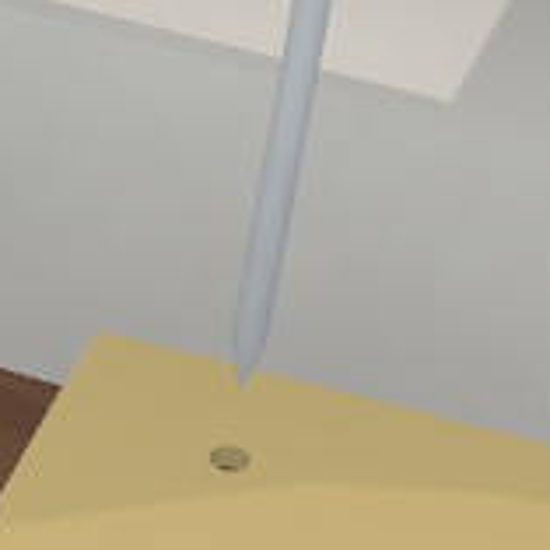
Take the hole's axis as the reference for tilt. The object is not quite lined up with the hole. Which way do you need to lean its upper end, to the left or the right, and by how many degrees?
To the left, 2°
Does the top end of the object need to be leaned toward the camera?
Yes
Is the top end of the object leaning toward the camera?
No
